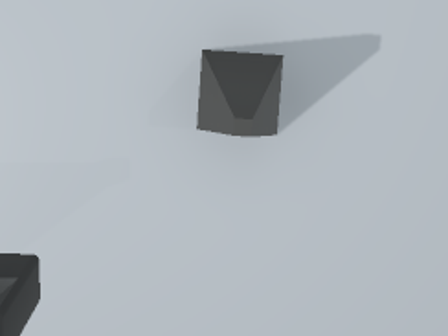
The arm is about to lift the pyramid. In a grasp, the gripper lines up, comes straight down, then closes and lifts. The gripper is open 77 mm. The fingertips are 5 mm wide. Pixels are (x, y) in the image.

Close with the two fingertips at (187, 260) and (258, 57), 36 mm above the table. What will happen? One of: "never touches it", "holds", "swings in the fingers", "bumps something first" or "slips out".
holds
